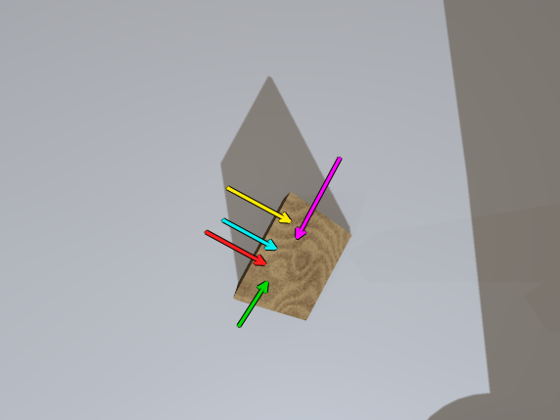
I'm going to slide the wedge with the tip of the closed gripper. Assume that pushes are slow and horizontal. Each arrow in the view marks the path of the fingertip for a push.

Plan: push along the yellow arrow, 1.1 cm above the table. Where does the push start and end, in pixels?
From [228, 188] to [289, 221]

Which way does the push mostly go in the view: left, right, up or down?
right

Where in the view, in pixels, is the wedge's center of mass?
[286, 255]

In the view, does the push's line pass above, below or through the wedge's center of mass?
Above it

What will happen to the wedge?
It slides, and turns clockwise by about 30° (seen from above).
